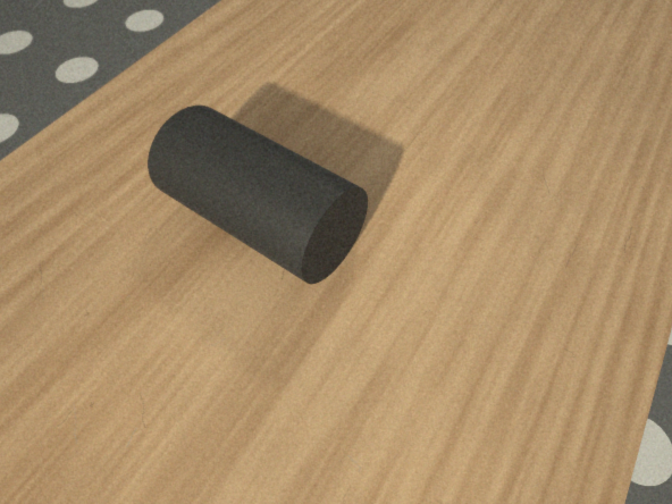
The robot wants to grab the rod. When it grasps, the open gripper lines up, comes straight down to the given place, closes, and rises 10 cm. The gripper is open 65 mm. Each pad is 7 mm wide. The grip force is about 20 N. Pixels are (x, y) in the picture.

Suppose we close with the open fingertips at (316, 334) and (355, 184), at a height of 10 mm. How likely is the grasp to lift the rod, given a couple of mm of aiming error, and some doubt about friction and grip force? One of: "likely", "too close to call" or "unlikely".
unlikely
